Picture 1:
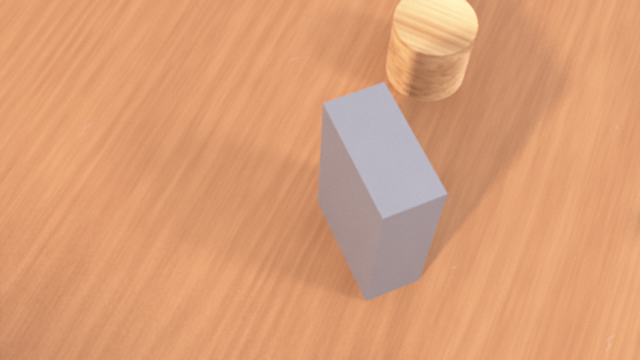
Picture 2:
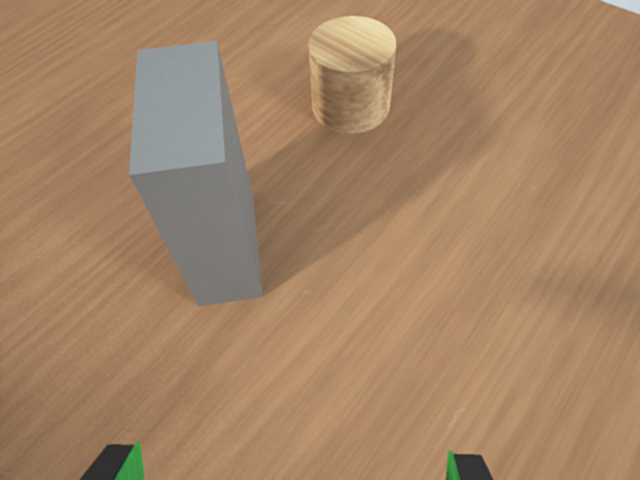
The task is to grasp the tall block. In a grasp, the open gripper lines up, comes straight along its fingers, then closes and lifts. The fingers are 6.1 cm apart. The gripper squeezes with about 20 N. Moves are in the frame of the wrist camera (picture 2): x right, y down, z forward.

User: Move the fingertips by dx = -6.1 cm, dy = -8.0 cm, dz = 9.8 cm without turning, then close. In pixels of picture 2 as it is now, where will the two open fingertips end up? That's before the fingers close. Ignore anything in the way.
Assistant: (71, 150) and (226, 150)

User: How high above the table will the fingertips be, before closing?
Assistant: 5.9 cm

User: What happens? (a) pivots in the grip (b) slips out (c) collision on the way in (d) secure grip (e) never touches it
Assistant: c

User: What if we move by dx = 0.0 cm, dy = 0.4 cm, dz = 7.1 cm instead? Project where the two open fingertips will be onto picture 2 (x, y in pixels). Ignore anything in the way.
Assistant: (213, 382) and (394, 386)

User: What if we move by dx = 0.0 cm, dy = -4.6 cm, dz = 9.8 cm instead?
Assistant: (227, 235) and (385, 237)

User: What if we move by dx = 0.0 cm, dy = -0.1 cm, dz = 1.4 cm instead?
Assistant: (163, 428) and (431, 435)

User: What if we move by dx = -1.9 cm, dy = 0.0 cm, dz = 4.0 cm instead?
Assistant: (123, 398) and (341, 404)

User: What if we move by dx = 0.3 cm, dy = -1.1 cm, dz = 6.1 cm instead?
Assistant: (216, 345) and (408, 348)

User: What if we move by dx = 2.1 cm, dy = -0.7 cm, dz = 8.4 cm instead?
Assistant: (277, 344) and (447, 347)
